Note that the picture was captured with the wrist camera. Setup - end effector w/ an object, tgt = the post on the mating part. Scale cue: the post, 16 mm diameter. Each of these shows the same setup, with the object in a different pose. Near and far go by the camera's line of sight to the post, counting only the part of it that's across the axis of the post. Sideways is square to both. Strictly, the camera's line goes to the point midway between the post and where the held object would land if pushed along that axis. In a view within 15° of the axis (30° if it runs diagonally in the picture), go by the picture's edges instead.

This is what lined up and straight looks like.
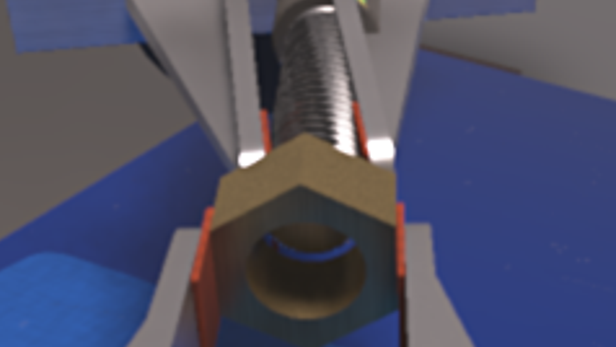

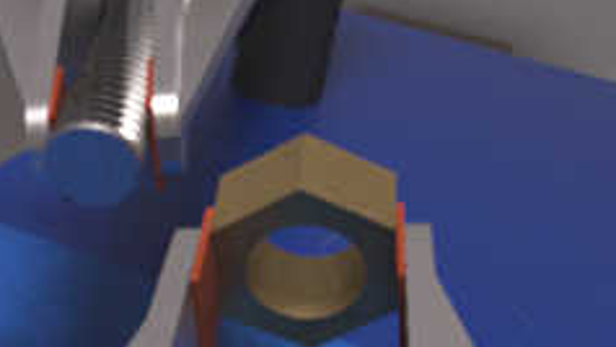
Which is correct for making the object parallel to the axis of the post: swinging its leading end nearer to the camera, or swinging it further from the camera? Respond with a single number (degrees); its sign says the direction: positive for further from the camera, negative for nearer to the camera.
2
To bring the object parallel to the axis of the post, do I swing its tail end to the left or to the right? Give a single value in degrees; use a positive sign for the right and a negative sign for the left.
0
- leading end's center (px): (311, 213)
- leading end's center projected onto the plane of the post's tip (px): (314, 176)
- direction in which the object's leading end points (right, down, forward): [-0.03, -0.54, 0.84]
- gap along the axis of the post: 10 mm

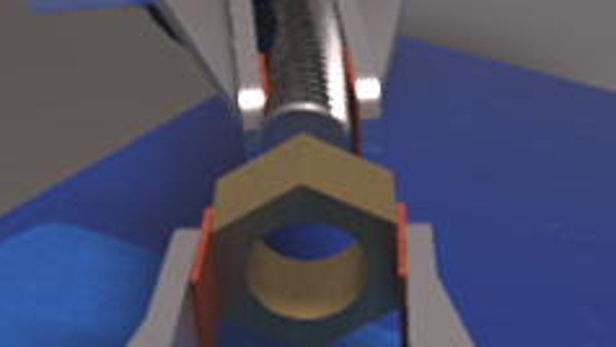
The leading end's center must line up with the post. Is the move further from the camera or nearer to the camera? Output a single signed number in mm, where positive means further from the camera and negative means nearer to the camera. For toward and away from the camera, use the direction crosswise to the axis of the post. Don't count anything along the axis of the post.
0
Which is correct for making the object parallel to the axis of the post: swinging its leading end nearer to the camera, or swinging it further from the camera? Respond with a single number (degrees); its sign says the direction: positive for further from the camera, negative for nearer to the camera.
-1
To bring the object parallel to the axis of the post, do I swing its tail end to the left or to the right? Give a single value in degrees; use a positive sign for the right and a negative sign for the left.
-2
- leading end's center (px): (308, 216)
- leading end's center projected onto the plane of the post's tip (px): (314, 145)
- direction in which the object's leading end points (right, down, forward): [-0.08, -0.49, 0.87]
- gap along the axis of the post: 20 mm

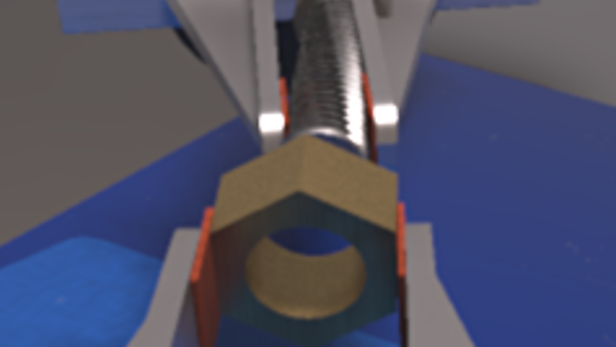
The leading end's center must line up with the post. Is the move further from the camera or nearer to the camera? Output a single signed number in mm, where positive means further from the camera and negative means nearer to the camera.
6
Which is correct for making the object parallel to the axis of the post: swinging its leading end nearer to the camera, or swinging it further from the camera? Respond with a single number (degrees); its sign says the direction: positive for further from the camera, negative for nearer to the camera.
4
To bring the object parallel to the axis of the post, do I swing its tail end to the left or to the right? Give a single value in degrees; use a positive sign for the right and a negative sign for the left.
-1
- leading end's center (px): (312, 213)
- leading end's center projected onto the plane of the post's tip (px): (323, 139)
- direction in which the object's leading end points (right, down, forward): [-0.01, -0.55, 0.83]
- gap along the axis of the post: 22 mm

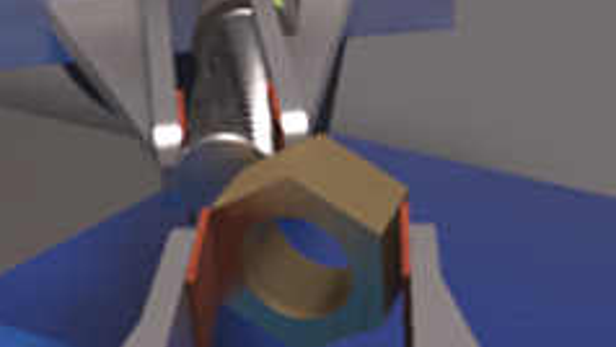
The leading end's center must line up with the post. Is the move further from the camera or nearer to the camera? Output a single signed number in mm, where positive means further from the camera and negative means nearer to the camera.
-2
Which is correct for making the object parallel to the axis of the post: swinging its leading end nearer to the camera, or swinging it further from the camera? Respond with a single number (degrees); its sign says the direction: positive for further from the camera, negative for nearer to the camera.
4
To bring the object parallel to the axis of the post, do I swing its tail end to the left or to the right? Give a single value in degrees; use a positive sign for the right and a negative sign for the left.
20
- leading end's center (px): (328, 219)
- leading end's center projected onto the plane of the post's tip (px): (327, 199)
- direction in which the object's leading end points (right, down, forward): [0.26, -0.42, 0.87]
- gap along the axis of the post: 6 mm

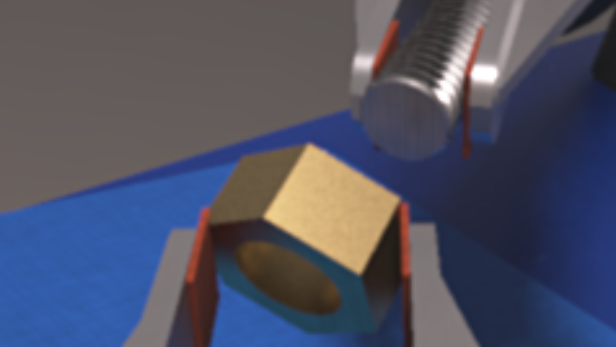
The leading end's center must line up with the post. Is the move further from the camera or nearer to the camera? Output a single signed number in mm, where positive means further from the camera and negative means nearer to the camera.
-6
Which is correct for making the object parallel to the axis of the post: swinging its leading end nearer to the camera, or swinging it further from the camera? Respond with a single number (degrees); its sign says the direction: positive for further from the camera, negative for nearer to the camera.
17
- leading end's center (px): (329, 206)
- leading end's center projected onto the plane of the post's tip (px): (376, 140)
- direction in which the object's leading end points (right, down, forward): [0.39, -0.71, 0.58]
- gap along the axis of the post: 19 mm

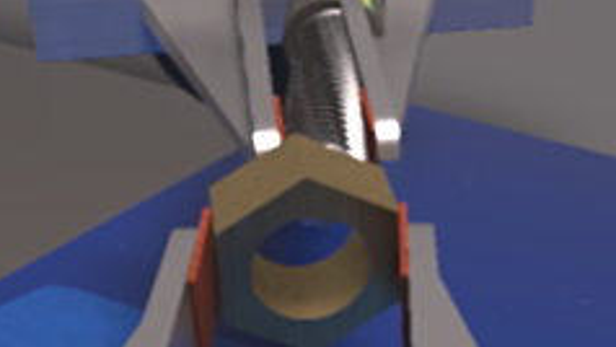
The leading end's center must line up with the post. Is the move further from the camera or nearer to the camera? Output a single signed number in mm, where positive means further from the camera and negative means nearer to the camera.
1
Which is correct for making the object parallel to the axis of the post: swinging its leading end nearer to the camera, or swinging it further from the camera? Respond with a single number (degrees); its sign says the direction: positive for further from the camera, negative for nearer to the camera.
-2
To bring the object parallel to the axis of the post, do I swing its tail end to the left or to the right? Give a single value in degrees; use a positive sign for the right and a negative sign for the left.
-10
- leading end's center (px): (299, 219)
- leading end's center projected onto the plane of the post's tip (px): (304, 183)
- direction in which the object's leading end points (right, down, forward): [-0.22, -0.43, 0.87]
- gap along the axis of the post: 11 mm

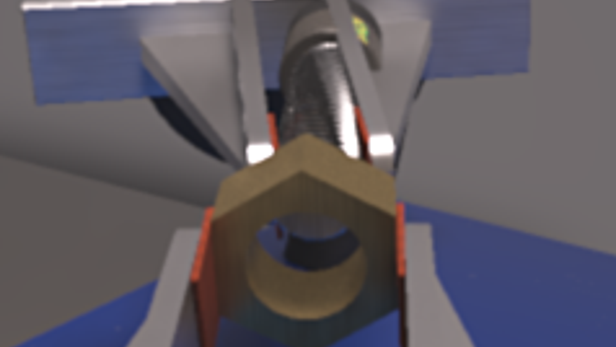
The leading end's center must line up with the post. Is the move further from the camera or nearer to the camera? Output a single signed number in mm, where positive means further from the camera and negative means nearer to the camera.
0
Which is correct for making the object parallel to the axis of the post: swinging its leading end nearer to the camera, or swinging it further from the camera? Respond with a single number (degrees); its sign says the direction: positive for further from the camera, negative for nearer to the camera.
1
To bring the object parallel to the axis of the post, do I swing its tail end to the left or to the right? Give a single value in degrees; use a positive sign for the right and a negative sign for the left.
-1
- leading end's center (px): (310, 222)
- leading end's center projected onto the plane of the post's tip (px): (314, 197)
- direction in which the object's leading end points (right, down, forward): [-0.05, -0.36, 0.93]
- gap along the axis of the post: 9 mm
